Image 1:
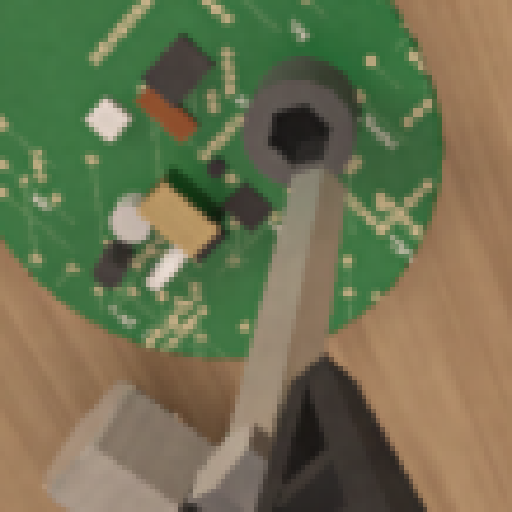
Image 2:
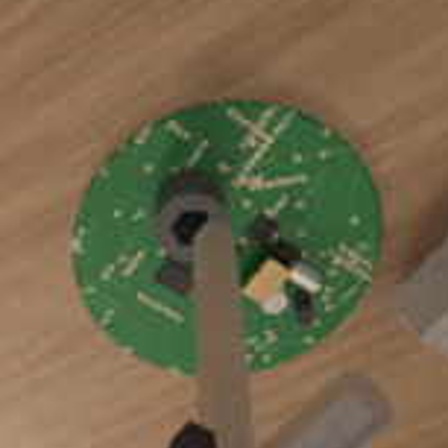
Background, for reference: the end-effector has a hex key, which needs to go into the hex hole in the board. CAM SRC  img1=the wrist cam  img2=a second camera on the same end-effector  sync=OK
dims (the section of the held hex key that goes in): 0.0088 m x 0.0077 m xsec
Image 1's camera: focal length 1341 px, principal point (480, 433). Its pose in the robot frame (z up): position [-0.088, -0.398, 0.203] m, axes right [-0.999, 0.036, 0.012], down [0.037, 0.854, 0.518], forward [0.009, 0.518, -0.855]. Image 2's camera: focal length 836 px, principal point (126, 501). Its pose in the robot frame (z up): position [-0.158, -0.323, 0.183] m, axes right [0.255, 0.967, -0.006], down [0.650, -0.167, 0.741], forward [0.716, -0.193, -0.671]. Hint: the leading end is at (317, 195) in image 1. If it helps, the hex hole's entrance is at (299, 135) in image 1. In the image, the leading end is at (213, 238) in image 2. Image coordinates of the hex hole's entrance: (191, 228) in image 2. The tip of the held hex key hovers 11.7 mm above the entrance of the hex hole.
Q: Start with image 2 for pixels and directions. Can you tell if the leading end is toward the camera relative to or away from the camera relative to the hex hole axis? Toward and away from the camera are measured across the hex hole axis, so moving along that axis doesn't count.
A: Toward
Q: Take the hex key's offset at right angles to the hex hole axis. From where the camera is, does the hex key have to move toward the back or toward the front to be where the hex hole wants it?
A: back
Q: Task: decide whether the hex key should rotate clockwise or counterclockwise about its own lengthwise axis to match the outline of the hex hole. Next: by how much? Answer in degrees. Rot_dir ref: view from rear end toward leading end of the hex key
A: 0 degrees
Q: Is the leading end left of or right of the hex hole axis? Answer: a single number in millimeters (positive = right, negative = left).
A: +4.4
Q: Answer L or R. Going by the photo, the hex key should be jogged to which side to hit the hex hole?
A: L
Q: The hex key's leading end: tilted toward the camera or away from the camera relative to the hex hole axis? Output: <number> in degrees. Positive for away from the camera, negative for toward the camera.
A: +2
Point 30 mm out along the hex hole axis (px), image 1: (274, 213)
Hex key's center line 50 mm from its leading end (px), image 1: (286, 353)
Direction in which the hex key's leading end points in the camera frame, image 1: [-0.04, -0.49, 0.87]
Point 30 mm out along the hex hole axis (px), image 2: (198, 308)
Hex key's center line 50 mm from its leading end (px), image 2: (223, 392)
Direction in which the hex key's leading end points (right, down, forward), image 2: [0.04, -0.73, 0.69]
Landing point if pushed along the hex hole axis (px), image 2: (210, 210)
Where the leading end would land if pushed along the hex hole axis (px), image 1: (324, 166)
